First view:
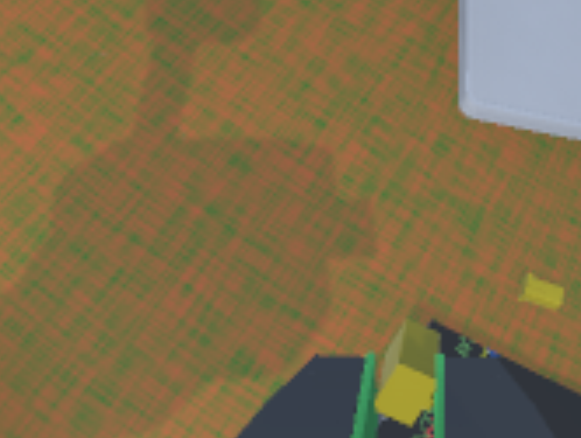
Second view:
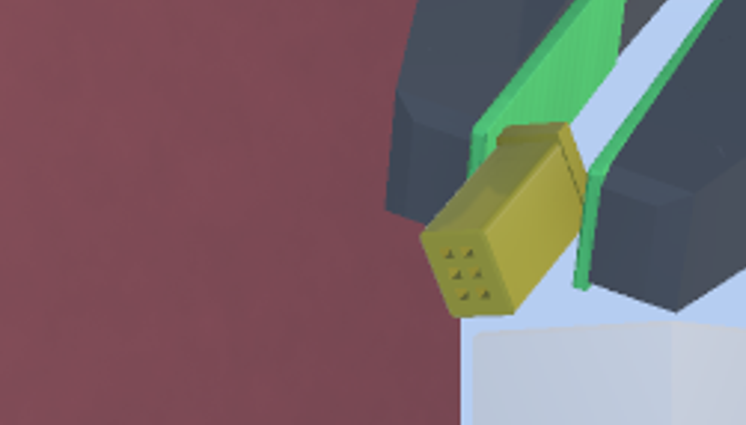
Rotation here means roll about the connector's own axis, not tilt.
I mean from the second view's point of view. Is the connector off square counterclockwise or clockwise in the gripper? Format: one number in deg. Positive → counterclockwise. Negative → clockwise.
+27
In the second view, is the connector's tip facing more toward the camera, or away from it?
Toward
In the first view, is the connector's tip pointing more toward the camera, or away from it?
Away
